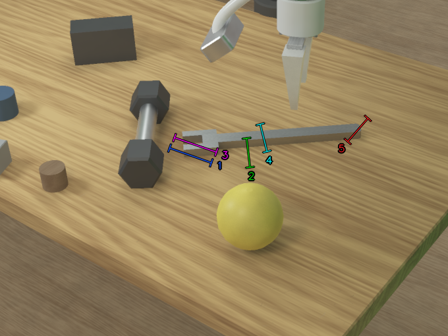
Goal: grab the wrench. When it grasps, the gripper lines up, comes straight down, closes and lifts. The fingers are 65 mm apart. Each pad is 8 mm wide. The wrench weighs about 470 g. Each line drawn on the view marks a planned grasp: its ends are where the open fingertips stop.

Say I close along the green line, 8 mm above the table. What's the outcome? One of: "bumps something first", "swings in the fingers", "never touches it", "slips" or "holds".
bumps something first
